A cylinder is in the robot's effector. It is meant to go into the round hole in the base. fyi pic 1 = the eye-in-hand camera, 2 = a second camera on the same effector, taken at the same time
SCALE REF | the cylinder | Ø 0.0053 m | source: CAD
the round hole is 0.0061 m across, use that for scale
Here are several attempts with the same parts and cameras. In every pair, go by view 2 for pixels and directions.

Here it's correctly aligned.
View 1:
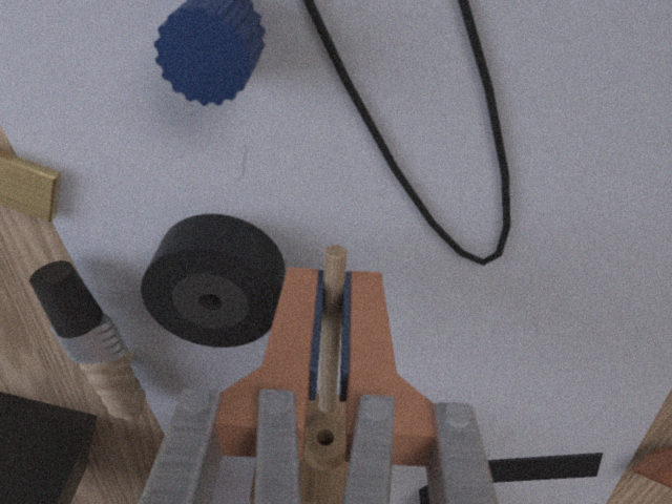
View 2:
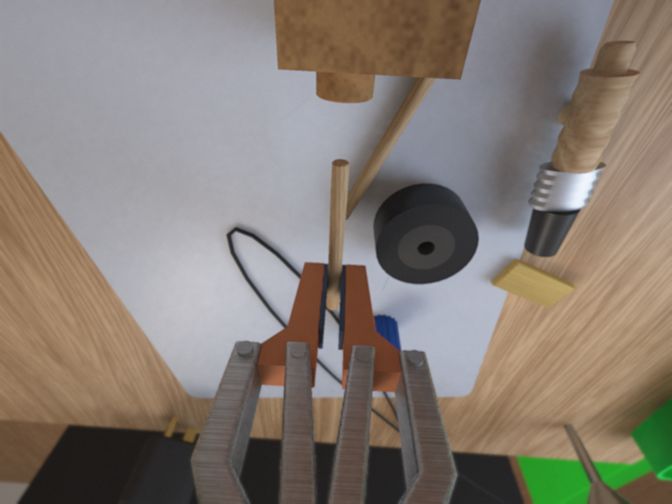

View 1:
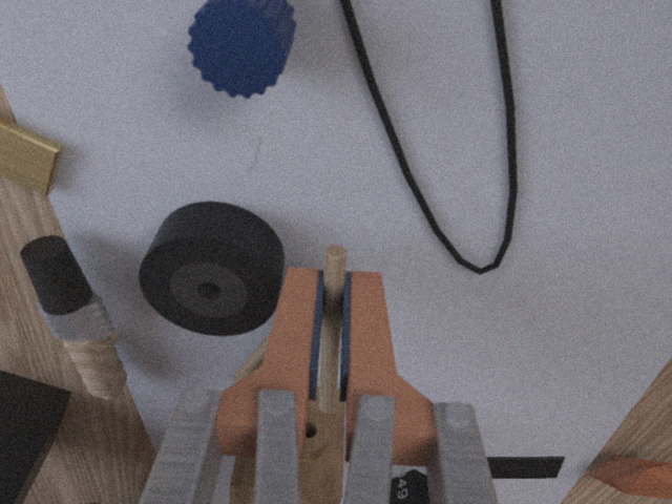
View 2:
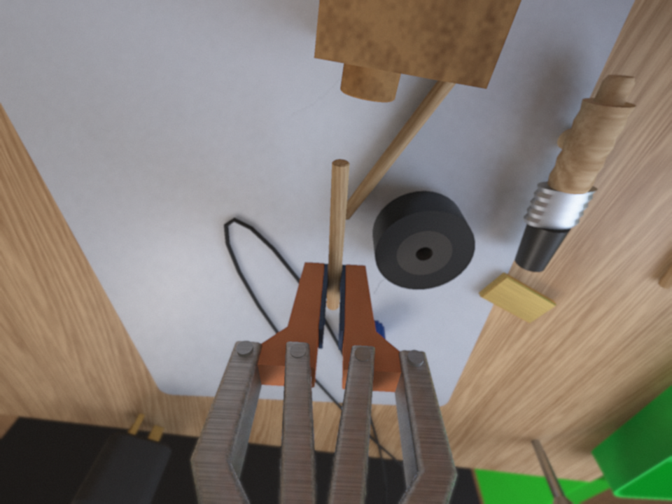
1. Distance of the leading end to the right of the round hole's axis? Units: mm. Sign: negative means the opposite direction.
-4.0
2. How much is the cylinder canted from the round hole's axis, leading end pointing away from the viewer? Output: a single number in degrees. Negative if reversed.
-2
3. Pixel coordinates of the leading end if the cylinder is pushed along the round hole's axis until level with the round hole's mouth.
[352, 94]

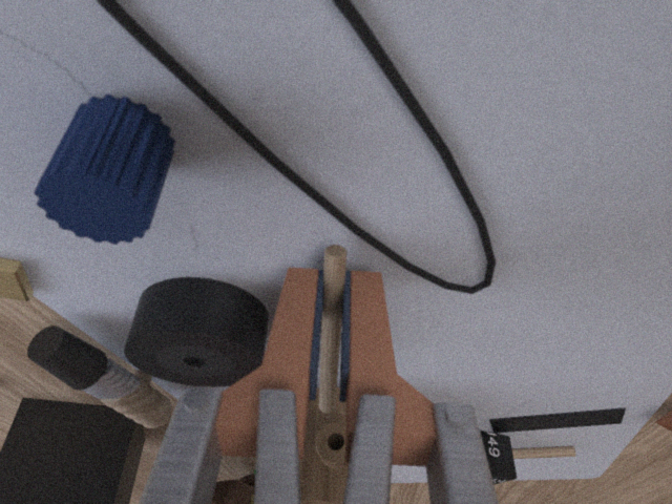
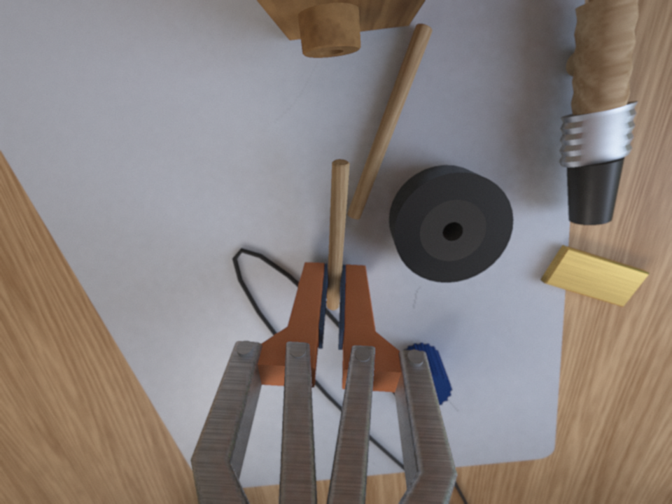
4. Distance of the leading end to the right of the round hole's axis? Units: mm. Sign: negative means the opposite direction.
-0.1
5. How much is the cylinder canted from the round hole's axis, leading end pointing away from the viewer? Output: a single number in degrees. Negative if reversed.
-16
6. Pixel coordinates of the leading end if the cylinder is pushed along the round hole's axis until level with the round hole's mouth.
[331, 54]

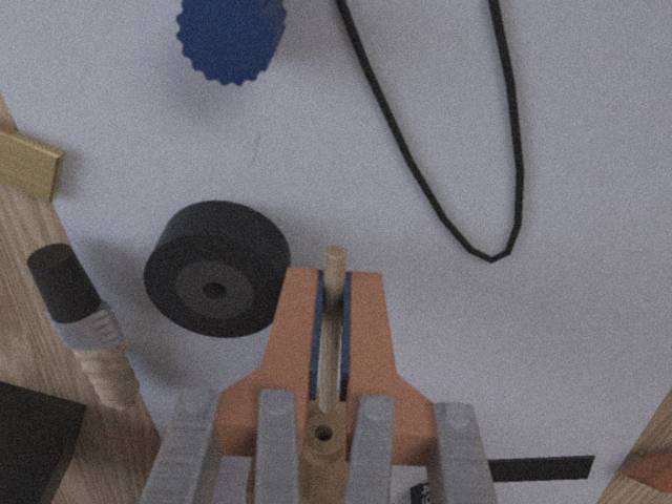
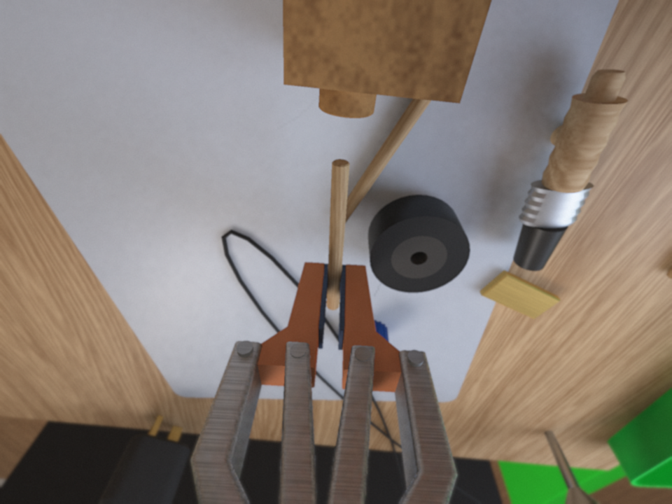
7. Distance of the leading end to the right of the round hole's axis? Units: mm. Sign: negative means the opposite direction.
0.0
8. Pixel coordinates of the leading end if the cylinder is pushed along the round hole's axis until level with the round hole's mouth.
[346, 109]

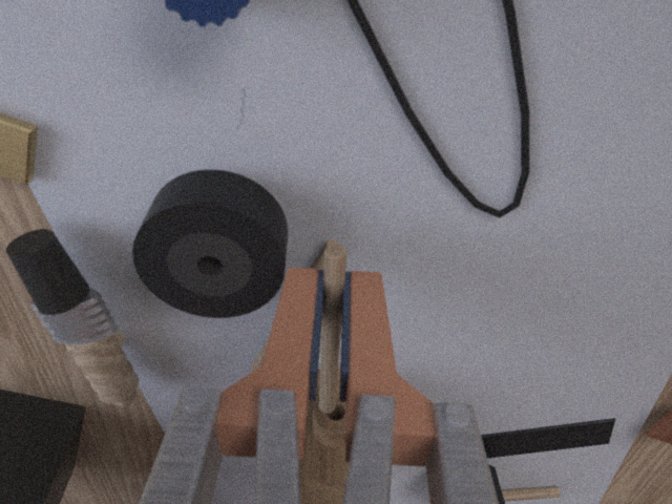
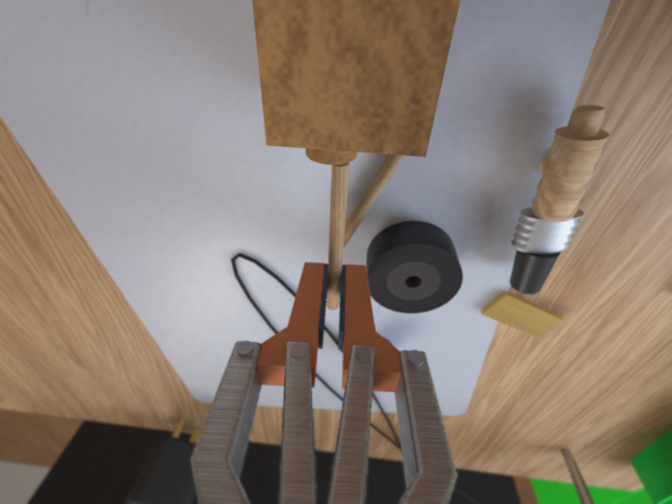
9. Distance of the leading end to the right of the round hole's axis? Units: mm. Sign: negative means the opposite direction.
2.9
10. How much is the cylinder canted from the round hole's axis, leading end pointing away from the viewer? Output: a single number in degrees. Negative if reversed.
0
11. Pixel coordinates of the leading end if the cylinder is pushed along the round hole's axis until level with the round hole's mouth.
[341, 155]
